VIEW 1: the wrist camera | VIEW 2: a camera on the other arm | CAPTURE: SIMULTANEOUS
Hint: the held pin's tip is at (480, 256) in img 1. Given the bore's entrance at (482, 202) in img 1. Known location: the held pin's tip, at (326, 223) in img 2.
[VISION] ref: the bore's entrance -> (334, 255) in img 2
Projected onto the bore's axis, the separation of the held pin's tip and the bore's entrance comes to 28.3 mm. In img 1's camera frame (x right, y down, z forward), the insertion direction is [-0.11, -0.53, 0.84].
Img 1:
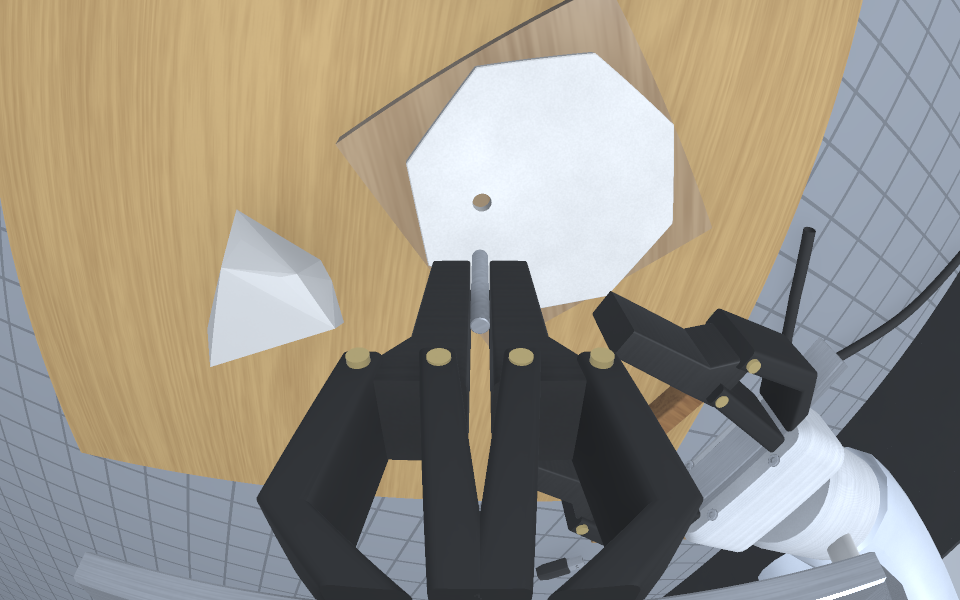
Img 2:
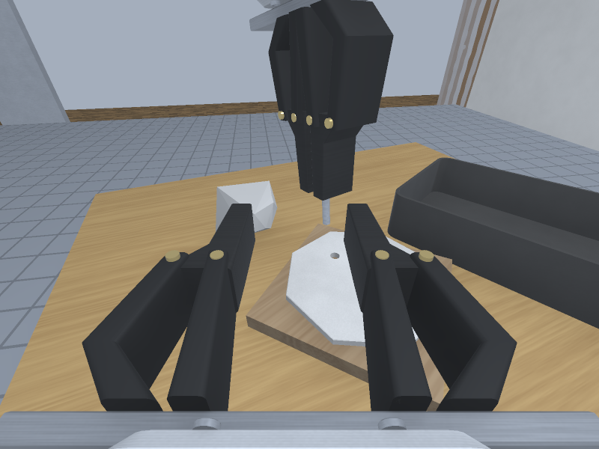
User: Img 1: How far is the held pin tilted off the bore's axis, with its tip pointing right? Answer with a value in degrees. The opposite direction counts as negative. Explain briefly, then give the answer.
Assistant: Tip at (480, 256)
30 mm back along its center line: (480, 310)
If it were straight, that would be at (492, 310)
The difference has a component of 12.4 px left
At about 3.93 px/mm, that's 12.4 / 3.93 = 3.2 mm
Its tail end leans asin(3.2 / 30) = 6° that way, so its tip points right
Answer: 6
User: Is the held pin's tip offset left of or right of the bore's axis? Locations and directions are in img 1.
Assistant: left
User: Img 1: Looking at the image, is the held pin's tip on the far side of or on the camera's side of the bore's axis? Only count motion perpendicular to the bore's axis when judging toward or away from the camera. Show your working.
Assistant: Img 1: tip at (480, 256), bore at (482, 202)
Img 2: tip at (326, 223), bore at (334, 255)
Let g be the gap along the axis, d the offset away from img 1's camera, and s the offset to the right in img 1
s ≈ -5.2 mm
In img 1 it looks 15.4 mm out along the axis: 0.38 g + 0.92 d + 0.04 s = 15.4
In img 2 it looks 20.5 mm out along the axis: 0.76 g - 0.54 d - 0.37 s = 20.5
Solving: g = 28.2 mm, d = 5.3 mm
Answer: far side
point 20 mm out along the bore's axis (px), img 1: (489, 225)
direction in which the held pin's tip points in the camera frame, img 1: [0.00, -0.53, 0.85]
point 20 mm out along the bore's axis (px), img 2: (336, 233)
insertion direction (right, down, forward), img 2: [0.01, 0.82, 0.57]
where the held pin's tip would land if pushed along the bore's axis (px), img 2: (324, 256)
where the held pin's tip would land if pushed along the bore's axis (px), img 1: (471, 219)
